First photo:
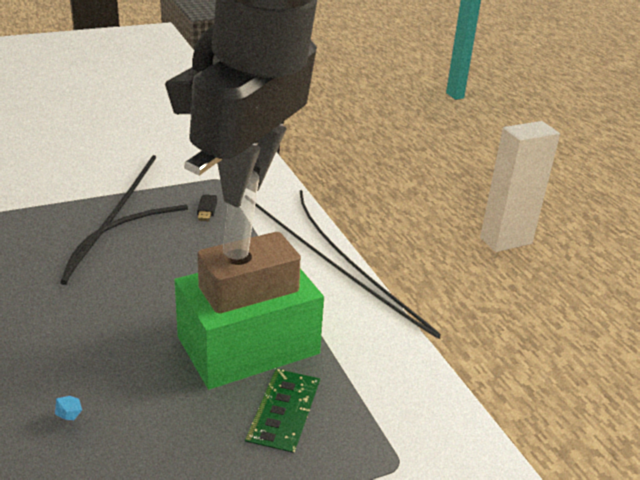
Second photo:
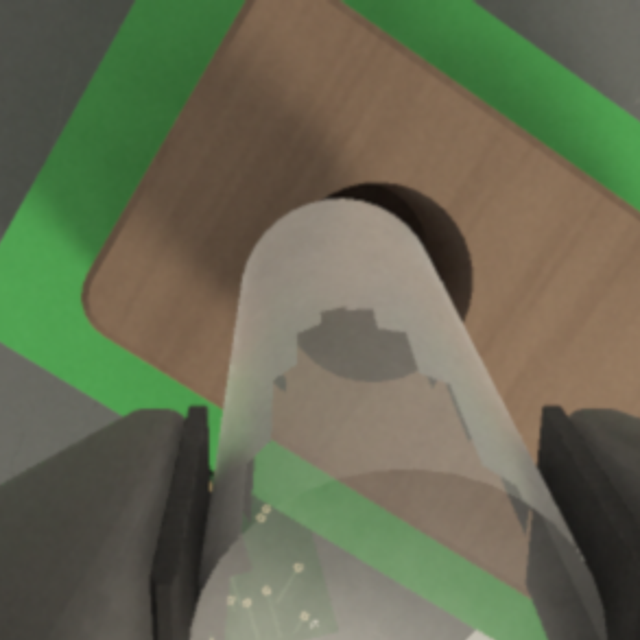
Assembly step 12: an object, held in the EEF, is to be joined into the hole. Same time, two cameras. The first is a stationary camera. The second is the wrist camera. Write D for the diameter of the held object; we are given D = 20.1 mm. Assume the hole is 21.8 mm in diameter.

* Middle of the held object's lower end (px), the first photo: (235, 251)
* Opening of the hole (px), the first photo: (238, 256)
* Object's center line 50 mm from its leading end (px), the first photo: (241, 201)
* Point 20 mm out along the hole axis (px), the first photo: (238, 235)
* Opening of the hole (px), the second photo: (375, 284)
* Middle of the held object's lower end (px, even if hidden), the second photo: (337, 296)
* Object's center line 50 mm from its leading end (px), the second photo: (367, 480)
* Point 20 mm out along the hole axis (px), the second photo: (397, 303)
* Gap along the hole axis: 8.0 mm
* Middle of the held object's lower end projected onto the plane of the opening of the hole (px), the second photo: (332, 288)
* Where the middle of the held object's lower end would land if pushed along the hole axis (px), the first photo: (235, 260)

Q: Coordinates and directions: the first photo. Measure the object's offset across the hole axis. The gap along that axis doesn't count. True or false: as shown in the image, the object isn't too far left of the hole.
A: False

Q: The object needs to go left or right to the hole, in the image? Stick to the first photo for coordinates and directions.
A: Right

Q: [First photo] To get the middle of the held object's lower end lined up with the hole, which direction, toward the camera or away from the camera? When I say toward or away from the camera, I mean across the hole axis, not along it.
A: Away

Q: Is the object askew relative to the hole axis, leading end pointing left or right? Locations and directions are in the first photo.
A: Left

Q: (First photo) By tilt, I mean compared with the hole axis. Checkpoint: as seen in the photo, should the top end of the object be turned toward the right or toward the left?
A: left

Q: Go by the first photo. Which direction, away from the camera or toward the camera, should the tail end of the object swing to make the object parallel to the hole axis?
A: Away

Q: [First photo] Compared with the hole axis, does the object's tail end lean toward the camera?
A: Yes
